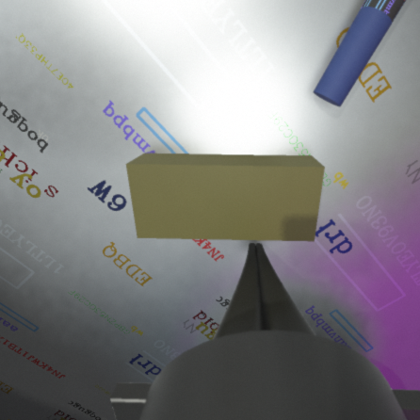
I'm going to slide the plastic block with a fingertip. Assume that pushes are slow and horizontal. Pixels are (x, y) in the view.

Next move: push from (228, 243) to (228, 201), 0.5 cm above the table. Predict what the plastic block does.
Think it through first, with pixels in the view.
In the view, it goes mostly up.
The center of mass is at (226, 195). Projected to the push's height, it's at (227, 190).
The push's line passes through the center of mass.
Pushing up, through the center of mass, slides it with almost no turn.
Answer: It slides along with almost no turn.
